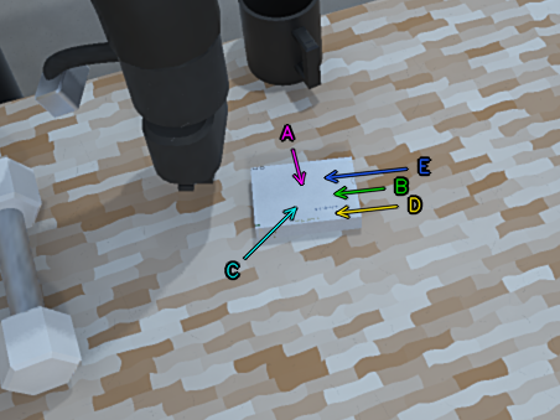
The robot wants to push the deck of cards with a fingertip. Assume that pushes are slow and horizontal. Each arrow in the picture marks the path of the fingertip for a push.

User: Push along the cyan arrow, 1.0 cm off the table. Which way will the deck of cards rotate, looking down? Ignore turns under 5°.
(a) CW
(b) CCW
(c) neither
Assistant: a
